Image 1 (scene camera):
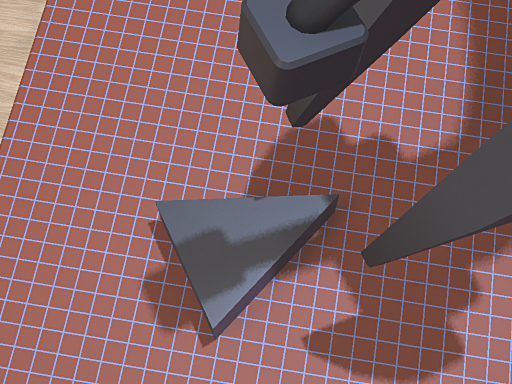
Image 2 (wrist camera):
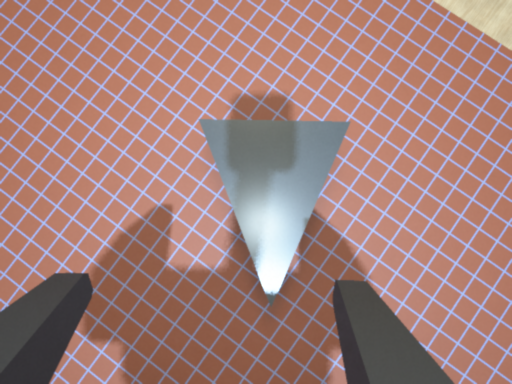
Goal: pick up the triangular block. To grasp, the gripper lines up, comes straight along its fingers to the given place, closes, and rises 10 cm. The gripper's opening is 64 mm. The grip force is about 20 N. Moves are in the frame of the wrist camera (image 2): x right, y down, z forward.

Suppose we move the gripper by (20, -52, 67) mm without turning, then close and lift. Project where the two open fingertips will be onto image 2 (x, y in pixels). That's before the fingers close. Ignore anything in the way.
(205, 130) and (344, 133)

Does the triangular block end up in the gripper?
No
